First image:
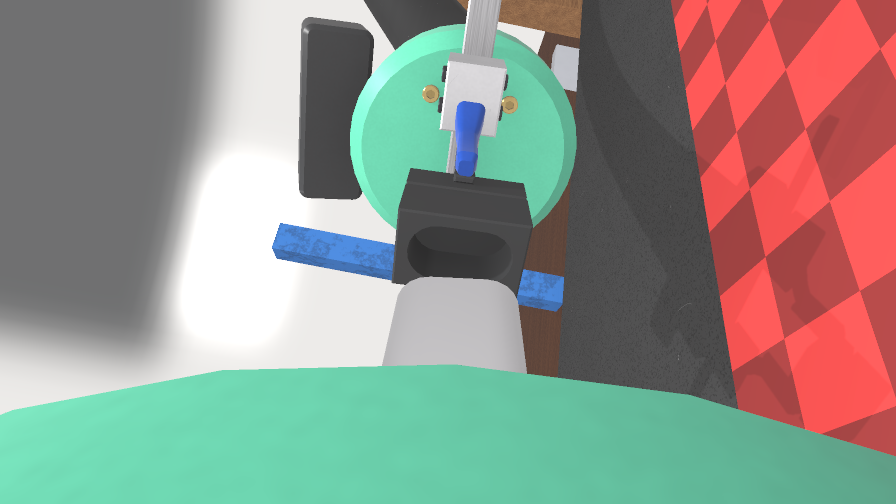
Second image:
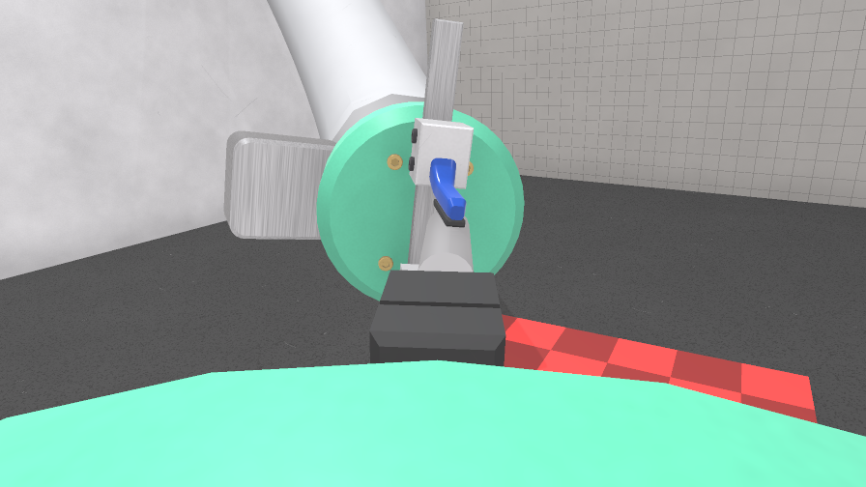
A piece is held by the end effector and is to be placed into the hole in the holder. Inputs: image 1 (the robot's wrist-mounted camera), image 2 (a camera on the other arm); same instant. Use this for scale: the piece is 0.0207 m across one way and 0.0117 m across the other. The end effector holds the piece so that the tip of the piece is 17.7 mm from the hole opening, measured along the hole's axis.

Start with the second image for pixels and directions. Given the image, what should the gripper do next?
Roll the piece 5° clockwise, as seen from its rear end. Then slide it straight in.
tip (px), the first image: (457, 307)
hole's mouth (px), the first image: (459, 256)
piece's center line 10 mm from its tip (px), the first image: (455, 345)
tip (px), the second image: (442, 300)
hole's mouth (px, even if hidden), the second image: (440, 340)
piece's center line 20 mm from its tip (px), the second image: (444, 267)
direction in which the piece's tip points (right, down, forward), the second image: [-0.04, 0.29, -0.96]
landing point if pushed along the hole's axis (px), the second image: (440, 340)
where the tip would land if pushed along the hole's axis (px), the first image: (459, 256)
